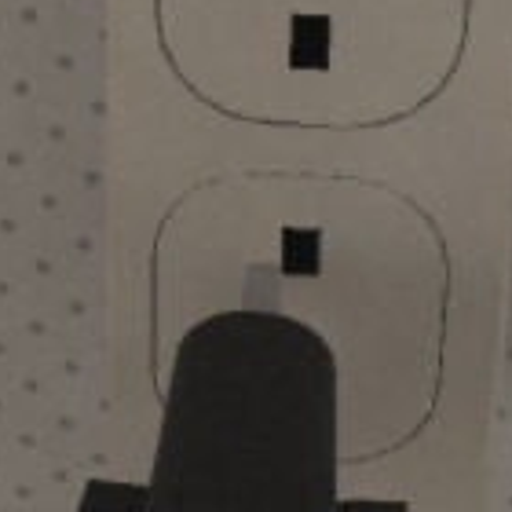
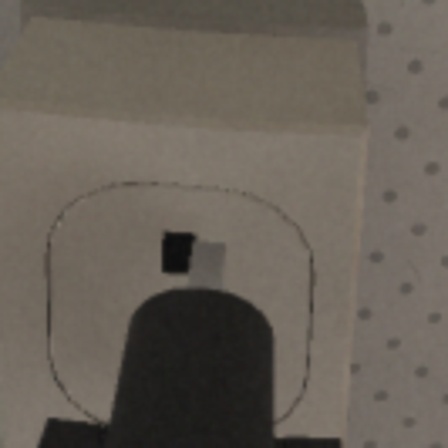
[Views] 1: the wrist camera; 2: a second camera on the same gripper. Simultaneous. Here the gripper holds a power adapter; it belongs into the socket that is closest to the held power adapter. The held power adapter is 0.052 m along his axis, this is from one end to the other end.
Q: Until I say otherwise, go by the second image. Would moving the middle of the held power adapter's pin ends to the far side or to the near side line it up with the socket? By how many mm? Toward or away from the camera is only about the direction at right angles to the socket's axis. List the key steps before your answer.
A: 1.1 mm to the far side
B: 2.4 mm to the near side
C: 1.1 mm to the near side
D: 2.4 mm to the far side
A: The second image: leading end at (207,328), socket at (178,320)
The first image: leading end at (262,359), socket at (297,327)
Let g be the gap along the axis, d the offset away from the second image's camera, and s the offset to the right in the second image
s ≈ 3.8 mm
In the second image it looks 0.6 mm out along the axis: 0.57 g + 0.82 d - 0.02 s = 0.6
In the first image it looks 4.3 mm out along the axis: 0.53 g - 0.84 d - 0.05 s = 4.3
Solving: g = 4.7 mm, d = -2.4 mm
Answer: D
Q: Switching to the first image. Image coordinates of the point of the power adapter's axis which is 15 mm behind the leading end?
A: (255,430)
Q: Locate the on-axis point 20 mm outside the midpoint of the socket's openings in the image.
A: (292,420)
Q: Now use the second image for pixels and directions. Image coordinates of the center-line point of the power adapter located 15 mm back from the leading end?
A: (200,394)
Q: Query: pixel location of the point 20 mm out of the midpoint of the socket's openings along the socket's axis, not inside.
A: (166,407)
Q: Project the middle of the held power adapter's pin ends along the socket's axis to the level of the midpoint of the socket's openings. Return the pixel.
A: (209,309)
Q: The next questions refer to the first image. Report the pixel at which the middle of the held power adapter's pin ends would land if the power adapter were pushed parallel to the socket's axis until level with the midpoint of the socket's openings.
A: (264,339)
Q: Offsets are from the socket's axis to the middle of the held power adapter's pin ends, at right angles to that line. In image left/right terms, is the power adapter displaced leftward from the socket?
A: Yes
